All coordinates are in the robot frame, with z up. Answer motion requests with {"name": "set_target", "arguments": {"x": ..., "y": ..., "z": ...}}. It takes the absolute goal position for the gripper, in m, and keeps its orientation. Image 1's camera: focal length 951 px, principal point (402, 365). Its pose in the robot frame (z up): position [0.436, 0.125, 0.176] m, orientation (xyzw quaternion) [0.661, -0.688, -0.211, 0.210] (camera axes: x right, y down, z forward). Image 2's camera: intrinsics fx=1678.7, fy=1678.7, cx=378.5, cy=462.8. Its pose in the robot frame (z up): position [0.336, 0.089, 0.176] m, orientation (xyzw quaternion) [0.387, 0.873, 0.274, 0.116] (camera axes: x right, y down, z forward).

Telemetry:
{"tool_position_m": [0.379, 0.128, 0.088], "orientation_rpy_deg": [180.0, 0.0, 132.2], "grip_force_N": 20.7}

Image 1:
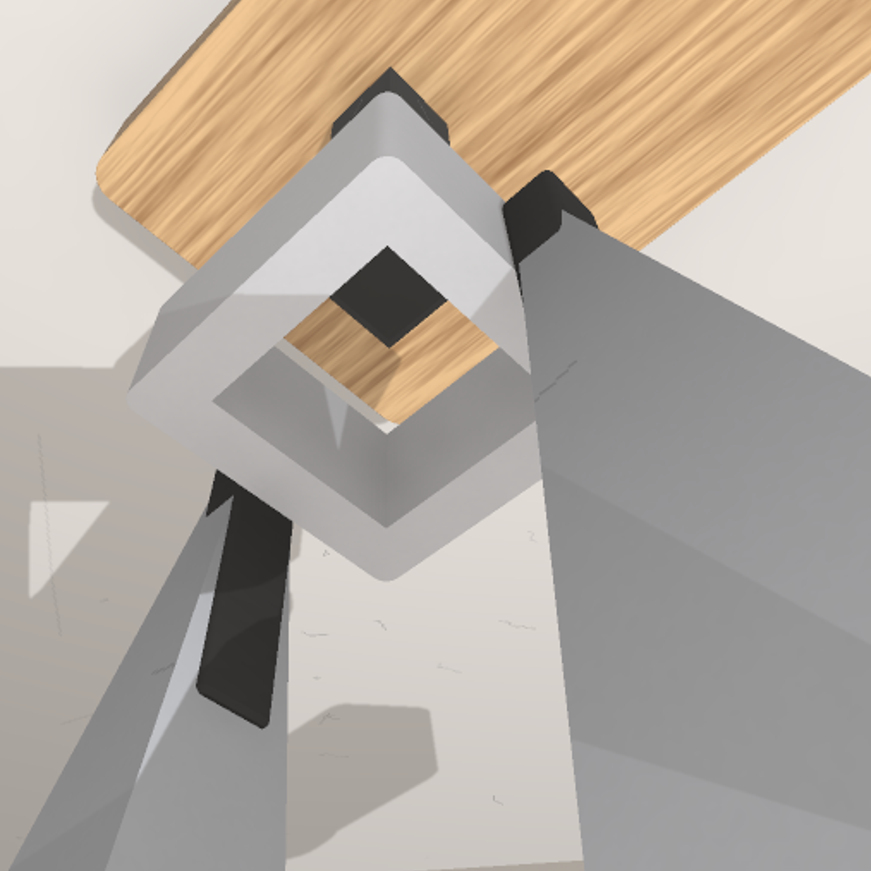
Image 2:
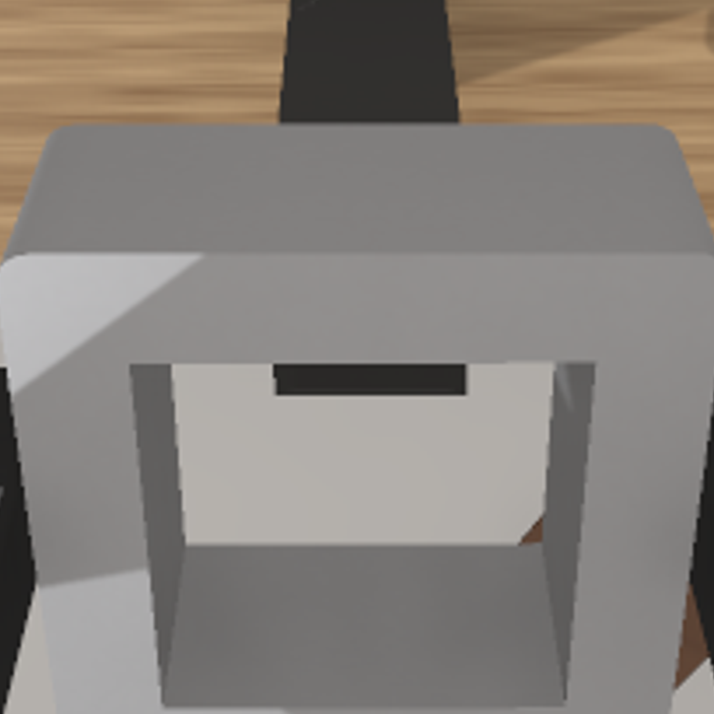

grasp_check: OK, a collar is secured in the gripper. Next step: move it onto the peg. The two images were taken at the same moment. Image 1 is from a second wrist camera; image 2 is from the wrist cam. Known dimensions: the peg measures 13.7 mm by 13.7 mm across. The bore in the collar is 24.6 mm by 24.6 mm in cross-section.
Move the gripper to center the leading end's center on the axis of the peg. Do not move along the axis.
{"name": "set_target", "arguments": {"x": 0.378, "y": 0.128, "z": 0.088}}
